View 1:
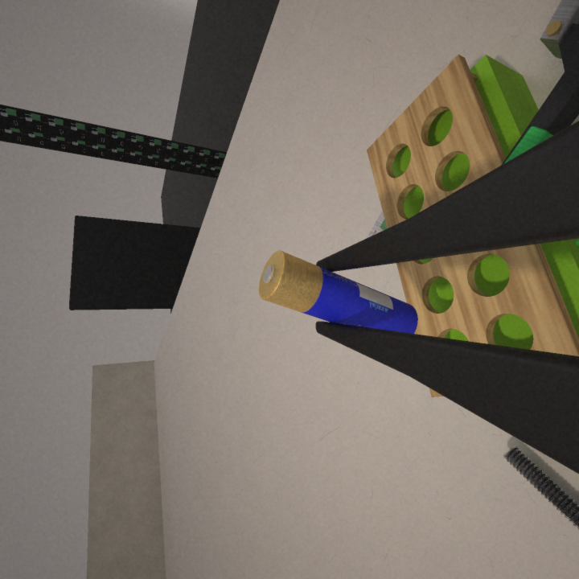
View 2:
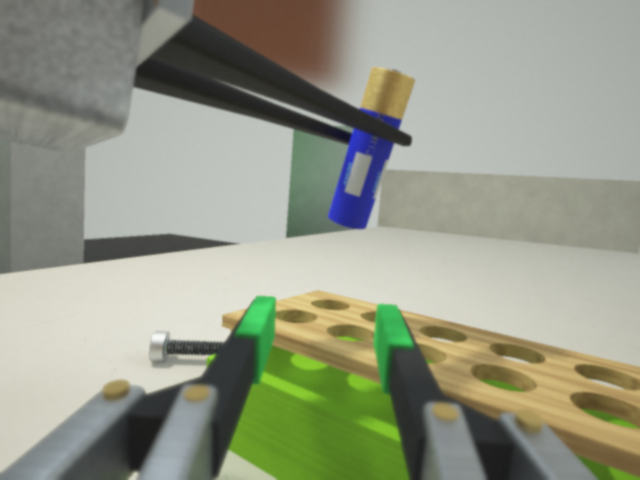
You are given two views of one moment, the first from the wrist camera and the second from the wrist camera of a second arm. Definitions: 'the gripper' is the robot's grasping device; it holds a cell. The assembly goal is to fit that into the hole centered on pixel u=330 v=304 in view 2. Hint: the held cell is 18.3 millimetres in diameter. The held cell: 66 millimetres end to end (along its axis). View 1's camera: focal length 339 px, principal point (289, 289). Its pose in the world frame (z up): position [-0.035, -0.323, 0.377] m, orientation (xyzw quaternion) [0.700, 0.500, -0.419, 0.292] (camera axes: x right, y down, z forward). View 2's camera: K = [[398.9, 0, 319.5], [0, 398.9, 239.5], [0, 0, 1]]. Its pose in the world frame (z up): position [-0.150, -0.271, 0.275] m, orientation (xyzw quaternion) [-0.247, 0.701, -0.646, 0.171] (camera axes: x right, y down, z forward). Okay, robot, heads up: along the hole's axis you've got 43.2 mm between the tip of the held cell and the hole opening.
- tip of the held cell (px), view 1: (401, 323)
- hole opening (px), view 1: (452, 348)
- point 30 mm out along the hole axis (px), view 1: (411, 352)
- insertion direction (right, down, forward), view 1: [0.88, 0.01, 0.48]
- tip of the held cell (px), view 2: (347, 222)
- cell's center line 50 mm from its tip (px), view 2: (381, 110)
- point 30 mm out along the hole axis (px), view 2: (335, 245)
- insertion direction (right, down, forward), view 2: [-0.08, 0.99, 0.11]
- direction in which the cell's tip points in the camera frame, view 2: [-0.27, 0.91, 0.32]
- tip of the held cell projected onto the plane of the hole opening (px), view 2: (339, 314)
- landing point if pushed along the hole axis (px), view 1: (464, 320)
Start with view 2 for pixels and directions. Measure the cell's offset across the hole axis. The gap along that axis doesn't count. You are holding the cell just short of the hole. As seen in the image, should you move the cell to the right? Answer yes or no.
No
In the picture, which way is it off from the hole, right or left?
right
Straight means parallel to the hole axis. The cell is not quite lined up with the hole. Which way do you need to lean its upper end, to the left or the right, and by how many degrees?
To the left, 12°
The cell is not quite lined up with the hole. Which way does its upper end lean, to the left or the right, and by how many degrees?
To the right, 12°
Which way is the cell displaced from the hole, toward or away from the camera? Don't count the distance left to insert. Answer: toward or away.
toward
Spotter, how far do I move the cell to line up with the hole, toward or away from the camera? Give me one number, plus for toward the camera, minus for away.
-15.3 mm
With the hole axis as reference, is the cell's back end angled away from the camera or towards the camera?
towards
